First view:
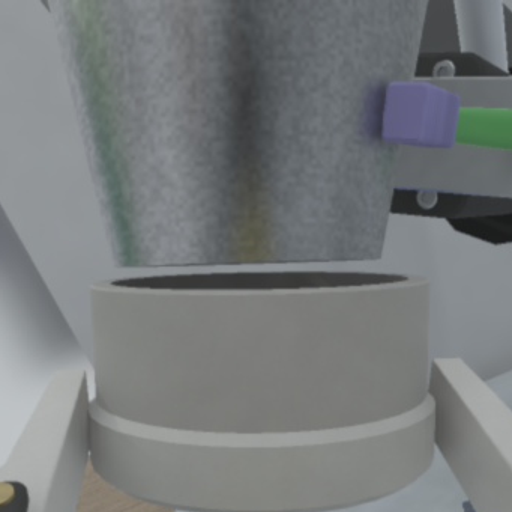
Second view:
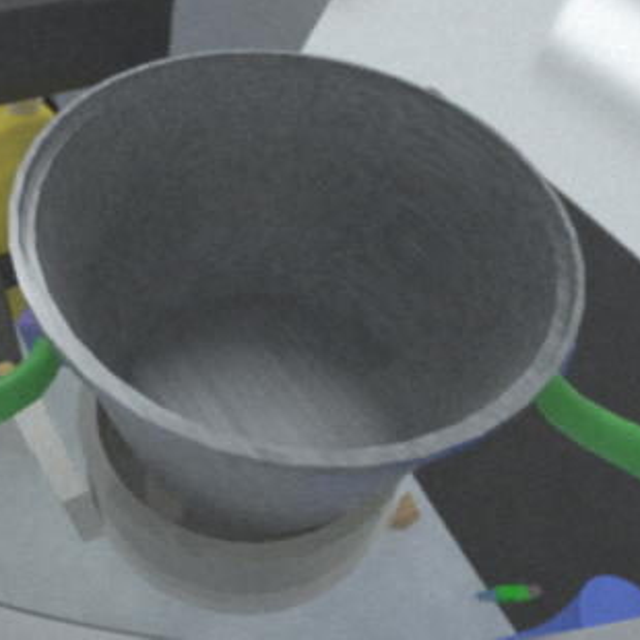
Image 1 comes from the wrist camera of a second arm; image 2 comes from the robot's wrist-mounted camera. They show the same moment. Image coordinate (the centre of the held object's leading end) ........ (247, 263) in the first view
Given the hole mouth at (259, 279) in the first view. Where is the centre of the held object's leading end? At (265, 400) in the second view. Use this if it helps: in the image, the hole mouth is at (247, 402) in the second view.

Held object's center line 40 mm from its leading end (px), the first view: (240, 25)
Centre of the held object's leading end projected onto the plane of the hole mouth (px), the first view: (247, 278)
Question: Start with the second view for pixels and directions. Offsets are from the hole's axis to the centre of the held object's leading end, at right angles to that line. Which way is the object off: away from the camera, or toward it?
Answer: toward
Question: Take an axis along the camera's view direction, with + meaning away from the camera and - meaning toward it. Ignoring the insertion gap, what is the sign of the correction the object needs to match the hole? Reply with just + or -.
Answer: +
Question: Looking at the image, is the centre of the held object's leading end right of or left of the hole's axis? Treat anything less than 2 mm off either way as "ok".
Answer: Right
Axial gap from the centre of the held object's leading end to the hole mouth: 0.003 m
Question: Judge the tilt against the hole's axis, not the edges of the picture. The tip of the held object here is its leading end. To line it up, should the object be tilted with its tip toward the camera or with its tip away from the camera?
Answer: Tilt it 2° with its tip toward the camera.
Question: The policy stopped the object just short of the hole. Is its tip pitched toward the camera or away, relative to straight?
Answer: Its tip is pitched away from the camera.
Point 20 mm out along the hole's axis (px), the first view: (257, 160)
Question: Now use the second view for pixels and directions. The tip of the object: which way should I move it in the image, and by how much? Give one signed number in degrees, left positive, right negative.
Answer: -2°
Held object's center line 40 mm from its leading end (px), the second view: (301, 229)
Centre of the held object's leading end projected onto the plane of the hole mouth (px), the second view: (264, 408)
